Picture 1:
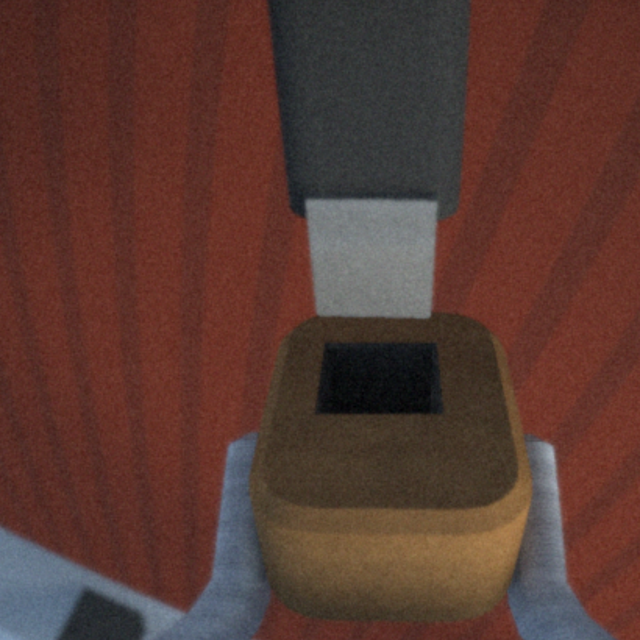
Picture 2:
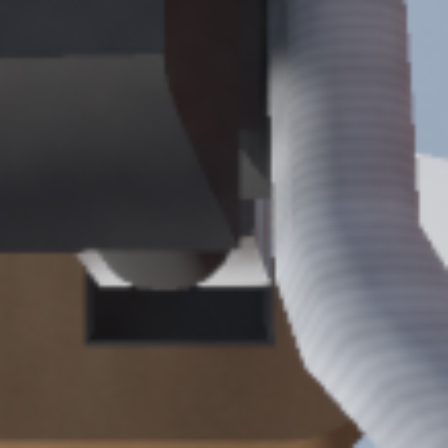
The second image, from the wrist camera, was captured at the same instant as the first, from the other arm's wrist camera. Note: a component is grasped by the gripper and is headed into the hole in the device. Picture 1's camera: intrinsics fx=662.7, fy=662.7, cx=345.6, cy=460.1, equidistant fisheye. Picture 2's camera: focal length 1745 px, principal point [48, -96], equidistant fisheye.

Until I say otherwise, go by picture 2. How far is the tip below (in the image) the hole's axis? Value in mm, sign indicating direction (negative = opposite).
0
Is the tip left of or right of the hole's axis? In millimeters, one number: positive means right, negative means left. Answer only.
0
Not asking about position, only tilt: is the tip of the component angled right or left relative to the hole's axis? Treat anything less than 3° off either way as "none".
right
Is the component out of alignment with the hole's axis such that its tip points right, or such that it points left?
right
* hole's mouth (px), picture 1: [380, 375]
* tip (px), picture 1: [375, 284]
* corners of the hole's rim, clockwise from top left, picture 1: [328, 345], [432, 345], [438, 411], [319, 411]
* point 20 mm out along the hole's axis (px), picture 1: [377, 206]
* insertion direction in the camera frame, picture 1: [0.04, 0.72, 0.69]
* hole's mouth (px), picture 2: [178, 253]
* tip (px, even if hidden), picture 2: [188, 206]
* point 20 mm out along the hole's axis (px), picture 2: [192, 172]
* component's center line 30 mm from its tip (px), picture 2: [114, 46]
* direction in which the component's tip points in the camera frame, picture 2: [0.19, 0.42, 0.89]
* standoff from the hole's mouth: 11 mm
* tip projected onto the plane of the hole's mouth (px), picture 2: [180, 249]
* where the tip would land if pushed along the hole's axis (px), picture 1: [377, 375]
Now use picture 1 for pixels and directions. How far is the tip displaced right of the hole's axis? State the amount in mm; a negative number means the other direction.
0
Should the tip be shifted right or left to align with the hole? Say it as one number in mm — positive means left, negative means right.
0
